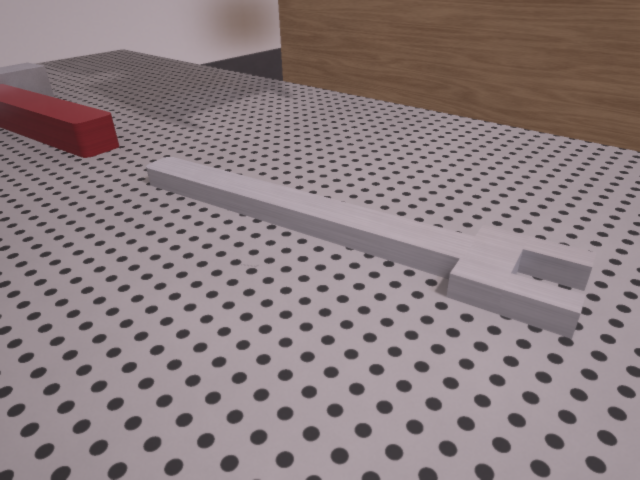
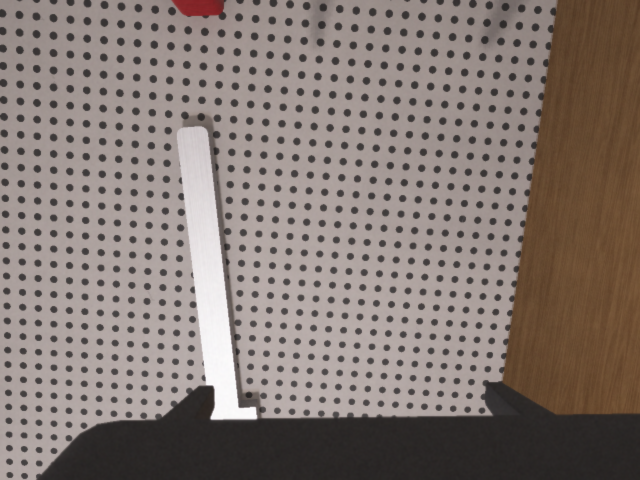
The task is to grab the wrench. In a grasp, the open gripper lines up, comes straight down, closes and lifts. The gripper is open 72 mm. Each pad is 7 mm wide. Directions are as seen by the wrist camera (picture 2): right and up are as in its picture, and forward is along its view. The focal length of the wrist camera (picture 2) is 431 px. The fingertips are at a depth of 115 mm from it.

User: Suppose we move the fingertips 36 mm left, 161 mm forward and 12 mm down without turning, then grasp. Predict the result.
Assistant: A finger hits the wrench on the way in.

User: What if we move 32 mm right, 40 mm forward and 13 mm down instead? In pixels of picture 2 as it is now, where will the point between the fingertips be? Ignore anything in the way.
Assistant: (432, 391)

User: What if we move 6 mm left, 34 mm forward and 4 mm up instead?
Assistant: (327, 347)
